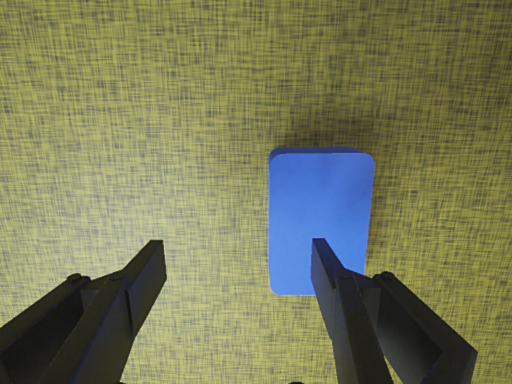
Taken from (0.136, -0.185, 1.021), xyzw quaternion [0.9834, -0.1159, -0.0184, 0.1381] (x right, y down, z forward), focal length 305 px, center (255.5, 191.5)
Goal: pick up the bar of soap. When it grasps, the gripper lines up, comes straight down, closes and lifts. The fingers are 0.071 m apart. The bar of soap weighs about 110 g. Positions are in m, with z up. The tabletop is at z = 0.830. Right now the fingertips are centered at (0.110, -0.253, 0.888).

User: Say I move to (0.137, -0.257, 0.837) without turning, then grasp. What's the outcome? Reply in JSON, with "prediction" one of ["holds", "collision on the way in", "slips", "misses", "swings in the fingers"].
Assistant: {"prediction": "collision on the way in"}
